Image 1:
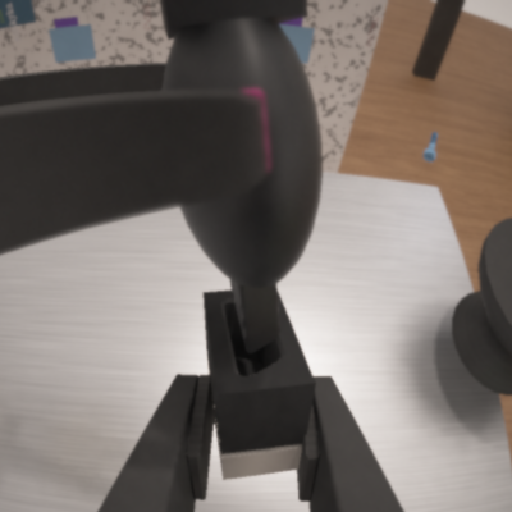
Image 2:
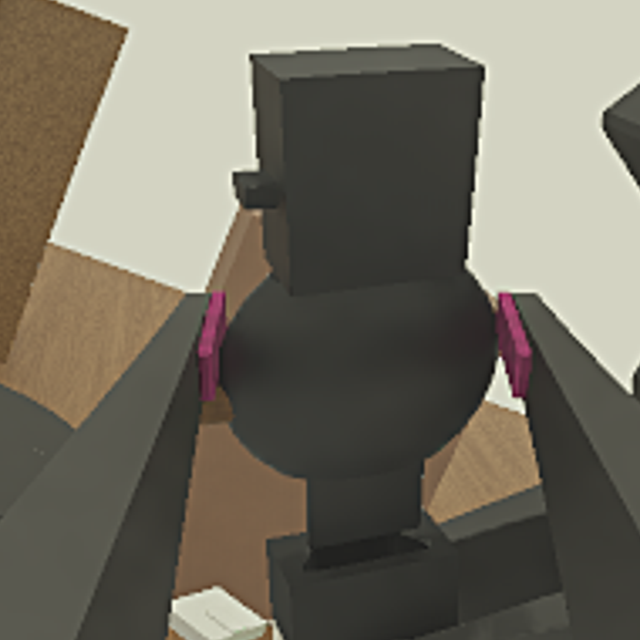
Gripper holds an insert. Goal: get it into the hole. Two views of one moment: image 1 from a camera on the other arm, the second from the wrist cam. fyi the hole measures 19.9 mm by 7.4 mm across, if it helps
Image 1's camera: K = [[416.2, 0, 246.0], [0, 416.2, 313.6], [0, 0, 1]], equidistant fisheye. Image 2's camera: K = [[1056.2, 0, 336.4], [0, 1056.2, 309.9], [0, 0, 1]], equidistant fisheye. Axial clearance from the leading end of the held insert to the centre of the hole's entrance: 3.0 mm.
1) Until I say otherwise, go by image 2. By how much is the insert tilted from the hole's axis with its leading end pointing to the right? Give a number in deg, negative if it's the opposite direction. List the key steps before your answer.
Leading end at (359, 528)
50 mm back along its center line: (363, 221)
If it were straight, that would be at (352, 210)
The difference has a component of 11.1 px to the right
At about 7.47 px/mm, that's 11.1 / 7.47 = 1.5 mm
Its rear end leans asin(1.5 / 50) = 2° that way, so its leading end points to the left
So: -2
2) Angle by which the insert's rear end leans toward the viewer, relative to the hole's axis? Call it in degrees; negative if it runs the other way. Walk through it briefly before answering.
If it were straight, the insert would be seen about 59° from end-on
It's seen about 53° from end-on
Its rear end leans 59 - 53 = 6° toward the viewer, so its leading end points away from the viewer
So: 6
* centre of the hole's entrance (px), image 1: (251, 331)
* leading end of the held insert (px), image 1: (255, 316)
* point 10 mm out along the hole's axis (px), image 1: (253, 280)
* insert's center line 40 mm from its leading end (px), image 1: (226, 56)
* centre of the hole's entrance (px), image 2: (361, 546)
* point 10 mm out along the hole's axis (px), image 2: (360, 490)
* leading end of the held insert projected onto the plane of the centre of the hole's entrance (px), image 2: (360, 544)
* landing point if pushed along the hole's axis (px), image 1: (255, 331)
